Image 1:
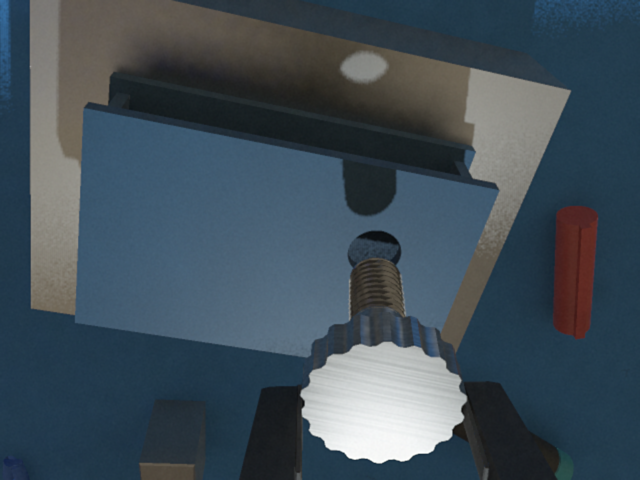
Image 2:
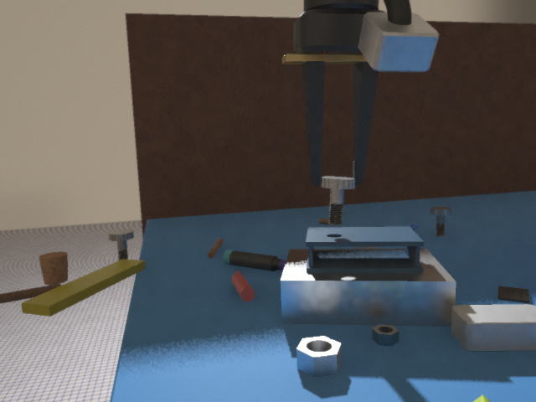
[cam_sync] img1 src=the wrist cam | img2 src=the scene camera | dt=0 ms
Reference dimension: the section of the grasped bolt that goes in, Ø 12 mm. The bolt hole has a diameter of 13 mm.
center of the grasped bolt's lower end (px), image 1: (375, 277)
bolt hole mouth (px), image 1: (374, 253)
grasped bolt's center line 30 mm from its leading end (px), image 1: (380, 368)
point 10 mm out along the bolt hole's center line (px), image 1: (379, 277)
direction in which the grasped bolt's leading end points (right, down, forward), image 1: [0.04, -0.51, 0.86]
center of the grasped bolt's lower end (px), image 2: (335, 224)
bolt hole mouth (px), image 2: (334, 235)
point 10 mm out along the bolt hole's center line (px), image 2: (334, 224)
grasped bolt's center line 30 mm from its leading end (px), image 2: (337, 189)
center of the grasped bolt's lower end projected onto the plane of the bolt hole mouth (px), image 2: (335, 235)
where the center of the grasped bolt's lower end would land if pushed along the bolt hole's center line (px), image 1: (370, 254)

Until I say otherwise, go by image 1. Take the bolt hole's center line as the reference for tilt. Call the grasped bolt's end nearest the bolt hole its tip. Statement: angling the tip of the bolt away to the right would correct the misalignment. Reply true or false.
false

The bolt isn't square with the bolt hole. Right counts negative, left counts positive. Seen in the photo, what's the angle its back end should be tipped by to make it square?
-4°

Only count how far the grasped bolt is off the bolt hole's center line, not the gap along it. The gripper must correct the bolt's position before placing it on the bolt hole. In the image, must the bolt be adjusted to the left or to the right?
To the right

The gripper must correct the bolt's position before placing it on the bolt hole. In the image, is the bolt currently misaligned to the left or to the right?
To the left

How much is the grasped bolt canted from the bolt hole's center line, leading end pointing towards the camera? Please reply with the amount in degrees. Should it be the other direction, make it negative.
-1

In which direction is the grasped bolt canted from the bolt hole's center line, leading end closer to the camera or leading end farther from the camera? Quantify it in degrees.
farther, 1°

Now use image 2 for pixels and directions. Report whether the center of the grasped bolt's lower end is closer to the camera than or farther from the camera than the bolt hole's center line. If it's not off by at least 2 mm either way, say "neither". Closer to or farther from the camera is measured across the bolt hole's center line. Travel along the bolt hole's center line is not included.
neither
